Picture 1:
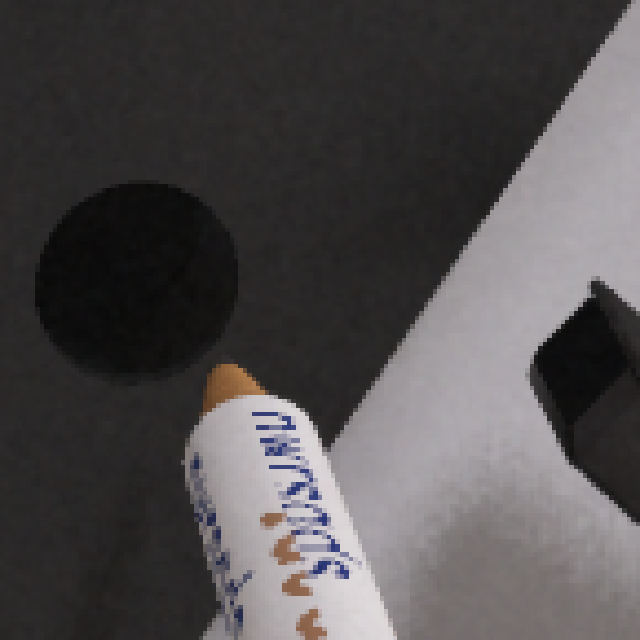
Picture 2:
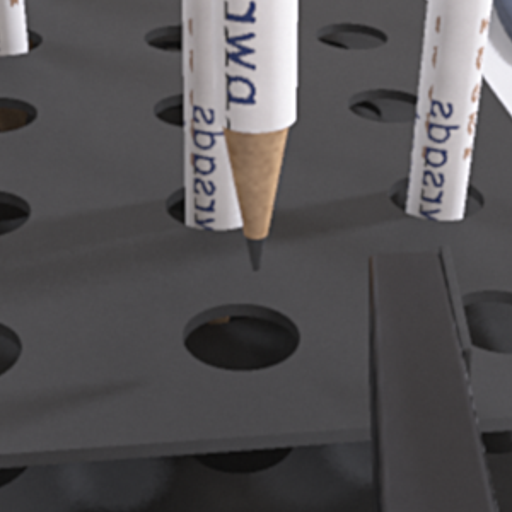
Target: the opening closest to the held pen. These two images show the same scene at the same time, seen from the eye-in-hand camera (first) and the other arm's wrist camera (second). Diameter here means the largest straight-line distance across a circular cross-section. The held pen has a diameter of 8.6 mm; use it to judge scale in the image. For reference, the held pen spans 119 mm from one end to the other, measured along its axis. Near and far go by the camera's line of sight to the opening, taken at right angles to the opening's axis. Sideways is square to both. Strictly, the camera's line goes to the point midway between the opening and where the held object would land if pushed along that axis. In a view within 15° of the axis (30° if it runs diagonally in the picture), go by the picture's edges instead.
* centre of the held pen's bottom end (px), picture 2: (255, 269)
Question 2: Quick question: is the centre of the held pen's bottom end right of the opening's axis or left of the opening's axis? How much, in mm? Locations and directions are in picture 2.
1.6 mm right
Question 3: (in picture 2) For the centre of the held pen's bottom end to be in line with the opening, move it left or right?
left
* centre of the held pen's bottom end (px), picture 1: (218, 358)
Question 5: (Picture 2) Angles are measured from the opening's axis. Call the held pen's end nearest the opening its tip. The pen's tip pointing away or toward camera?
toward
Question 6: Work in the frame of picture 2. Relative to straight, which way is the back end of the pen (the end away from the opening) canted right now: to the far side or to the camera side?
Far side
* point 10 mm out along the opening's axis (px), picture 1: (156, 332)
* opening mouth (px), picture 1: (137, 285)
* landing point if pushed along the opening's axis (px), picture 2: (253, 354)
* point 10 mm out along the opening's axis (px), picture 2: (242, 266)
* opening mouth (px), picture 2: (241, 335)
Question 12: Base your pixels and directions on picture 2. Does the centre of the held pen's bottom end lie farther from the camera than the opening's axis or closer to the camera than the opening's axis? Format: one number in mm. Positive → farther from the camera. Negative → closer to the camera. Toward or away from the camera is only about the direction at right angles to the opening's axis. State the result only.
-3.9
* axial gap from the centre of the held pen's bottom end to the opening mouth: 12.1 mm
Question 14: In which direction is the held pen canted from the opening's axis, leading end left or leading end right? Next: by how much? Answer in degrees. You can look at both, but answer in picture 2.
1° right
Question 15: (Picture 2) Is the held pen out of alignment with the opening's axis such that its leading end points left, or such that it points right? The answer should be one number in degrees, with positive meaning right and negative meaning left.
1
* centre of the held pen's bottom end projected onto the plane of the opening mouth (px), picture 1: (192, 300)
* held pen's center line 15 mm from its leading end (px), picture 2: (255, 148)
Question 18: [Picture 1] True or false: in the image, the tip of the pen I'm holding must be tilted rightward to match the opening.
False
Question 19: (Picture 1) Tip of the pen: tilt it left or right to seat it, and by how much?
Left by 2°
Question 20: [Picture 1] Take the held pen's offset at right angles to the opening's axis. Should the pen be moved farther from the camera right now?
No
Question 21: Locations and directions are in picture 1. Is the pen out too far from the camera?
Yes
